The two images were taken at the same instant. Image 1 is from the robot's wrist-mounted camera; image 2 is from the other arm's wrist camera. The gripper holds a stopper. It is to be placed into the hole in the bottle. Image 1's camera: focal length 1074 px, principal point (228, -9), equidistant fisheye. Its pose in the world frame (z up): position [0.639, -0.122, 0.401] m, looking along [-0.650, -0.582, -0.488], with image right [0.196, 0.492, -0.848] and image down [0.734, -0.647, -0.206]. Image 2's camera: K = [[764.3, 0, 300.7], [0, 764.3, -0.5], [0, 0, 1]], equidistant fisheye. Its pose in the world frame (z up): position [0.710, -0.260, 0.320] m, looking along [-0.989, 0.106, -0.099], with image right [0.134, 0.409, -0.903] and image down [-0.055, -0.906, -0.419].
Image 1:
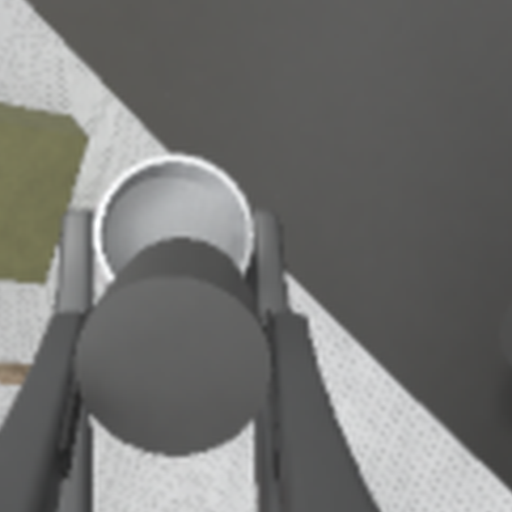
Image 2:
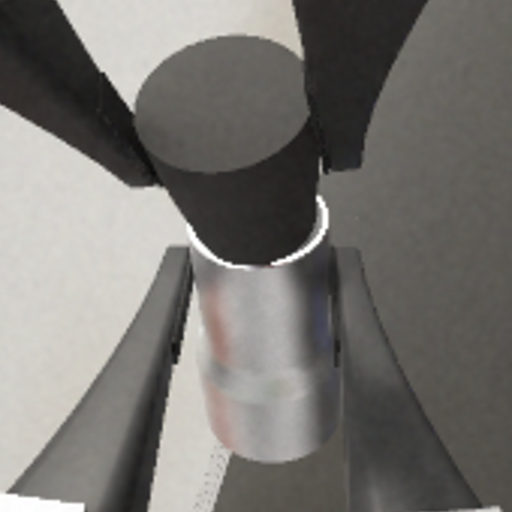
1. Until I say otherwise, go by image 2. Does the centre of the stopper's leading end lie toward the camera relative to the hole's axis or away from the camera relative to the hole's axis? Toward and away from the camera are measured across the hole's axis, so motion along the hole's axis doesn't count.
Toward

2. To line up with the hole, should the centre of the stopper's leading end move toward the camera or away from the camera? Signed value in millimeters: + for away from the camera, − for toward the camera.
14.1

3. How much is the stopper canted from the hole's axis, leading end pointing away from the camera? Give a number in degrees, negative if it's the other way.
16

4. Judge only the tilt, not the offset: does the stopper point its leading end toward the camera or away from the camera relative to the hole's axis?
Away
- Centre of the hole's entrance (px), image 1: (174, 234)
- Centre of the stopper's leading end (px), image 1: (182, 301)
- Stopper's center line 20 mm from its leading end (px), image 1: (177, 334)
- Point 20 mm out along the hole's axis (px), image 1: (178, 231)
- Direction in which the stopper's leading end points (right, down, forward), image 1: [0.00, -0.02, 1.00]
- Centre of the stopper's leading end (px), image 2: (255, 213)
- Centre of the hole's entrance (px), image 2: (257, 218)
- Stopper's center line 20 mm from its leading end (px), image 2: (239, 158)
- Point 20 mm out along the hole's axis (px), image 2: (252, 151)
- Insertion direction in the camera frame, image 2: [0.03, 0.91, 0.41]
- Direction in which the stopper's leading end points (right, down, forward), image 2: [0.12, 0.75, 0.65]
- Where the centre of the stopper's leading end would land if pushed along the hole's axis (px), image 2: (259, 257)
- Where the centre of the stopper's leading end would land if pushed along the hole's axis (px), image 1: (179, 299)

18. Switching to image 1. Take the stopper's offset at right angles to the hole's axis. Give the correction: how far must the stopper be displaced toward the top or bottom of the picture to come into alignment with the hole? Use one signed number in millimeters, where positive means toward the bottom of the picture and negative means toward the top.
-14.0 mm

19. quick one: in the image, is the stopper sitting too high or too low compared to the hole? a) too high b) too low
b
